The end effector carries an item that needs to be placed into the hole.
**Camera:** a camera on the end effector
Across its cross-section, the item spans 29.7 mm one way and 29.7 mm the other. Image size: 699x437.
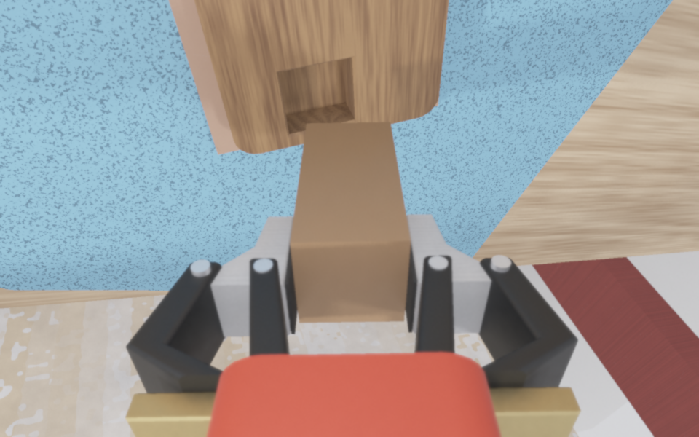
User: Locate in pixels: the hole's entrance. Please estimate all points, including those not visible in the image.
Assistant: [319, 98]
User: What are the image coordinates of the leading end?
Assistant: [349, 159]
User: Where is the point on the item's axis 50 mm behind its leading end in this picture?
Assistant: [350, 246]
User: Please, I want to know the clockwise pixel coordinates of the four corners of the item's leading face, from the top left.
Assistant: [306, 123], [390, 122], [387, 191], [311, 192]
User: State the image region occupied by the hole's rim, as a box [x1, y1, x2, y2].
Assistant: [279, 58, 355, 135]
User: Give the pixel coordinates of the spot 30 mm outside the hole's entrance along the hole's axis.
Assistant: [339, 139]
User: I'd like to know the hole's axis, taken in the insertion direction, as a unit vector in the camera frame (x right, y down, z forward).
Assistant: [-0.29, -0.69, 0.66]
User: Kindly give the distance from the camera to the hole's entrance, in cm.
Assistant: 21.3 cm
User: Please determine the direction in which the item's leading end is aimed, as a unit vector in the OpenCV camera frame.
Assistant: [-0.01, -0.60, 0.80]
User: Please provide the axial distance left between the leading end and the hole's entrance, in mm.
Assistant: 41.8 mm
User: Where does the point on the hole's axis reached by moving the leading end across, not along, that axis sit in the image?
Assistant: [348, 158]
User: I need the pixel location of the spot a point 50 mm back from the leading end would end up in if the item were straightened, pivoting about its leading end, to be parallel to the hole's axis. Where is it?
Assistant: [396, 260]
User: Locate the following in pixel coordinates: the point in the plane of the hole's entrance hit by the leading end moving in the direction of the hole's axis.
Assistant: [320, 99]
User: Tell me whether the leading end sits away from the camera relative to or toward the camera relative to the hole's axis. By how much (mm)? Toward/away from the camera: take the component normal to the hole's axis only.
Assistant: Away, 0.5 mm
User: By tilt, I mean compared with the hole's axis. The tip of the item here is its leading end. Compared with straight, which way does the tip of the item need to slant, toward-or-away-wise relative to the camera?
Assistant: Toward the camera
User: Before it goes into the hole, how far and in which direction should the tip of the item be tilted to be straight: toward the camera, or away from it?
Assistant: 15° toward the camera
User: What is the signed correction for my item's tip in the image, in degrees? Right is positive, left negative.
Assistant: -12°
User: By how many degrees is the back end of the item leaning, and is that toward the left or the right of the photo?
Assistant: 12°, toward the left.
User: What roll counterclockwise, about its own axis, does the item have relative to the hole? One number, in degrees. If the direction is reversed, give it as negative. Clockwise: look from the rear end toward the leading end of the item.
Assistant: -4
